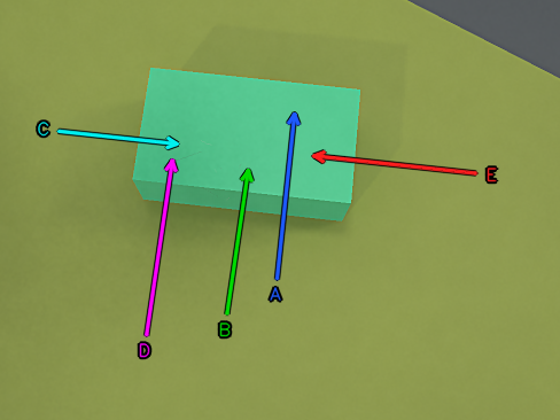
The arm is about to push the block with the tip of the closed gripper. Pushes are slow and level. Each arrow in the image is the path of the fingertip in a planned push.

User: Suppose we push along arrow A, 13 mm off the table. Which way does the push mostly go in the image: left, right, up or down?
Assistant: up

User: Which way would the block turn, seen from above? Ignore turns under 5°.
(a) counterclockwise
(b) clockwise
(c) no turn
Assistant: a
